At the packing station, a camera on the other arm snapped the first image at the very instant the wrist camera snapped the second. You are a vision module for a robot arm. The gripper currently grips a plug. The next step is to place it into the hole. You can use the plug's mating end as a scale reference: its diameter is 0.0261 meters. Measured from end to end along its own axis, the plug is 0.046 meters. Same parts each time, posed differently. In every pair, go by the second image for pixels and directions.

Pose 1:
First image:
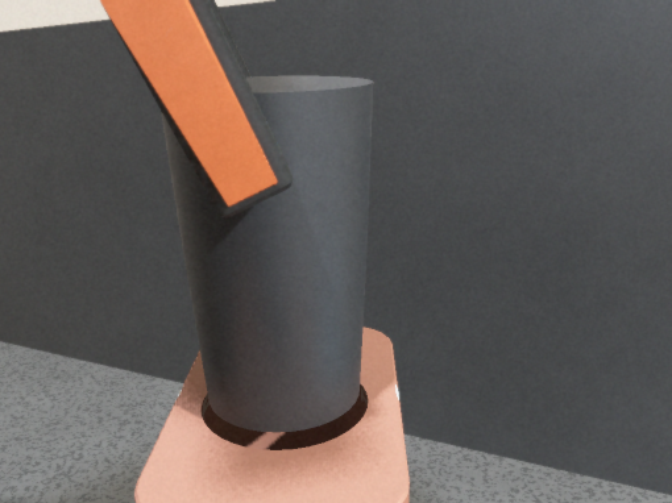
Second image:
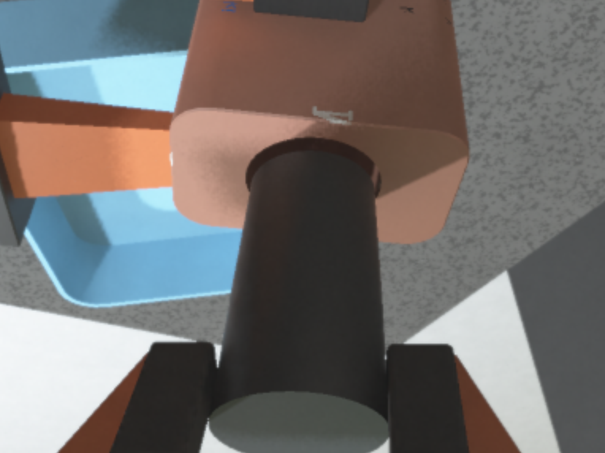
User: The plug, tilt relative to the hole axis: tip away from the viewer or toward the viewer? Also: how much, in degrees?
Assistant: 0.0 degrees

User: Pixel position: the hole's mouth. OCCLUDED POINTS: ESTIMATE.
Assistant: (313, 182)

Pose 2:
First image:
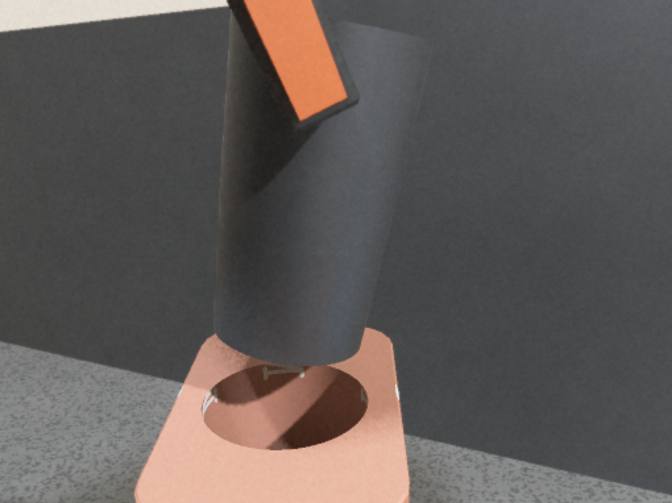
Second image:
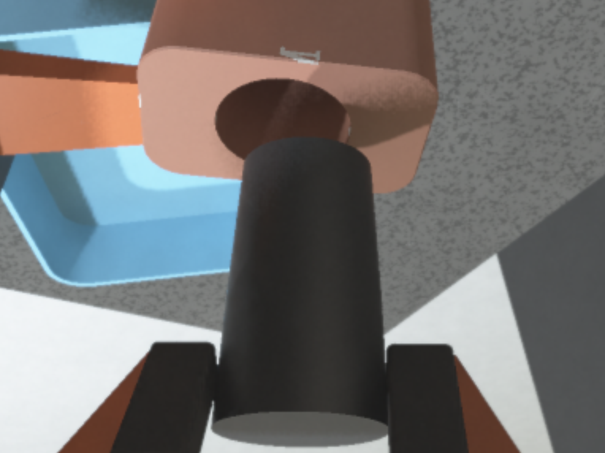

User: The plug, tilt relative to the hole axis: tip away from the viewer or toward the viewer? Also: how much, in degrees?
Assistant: 10.4 degrees toward

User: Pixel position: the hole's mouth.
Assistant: (282, 127)
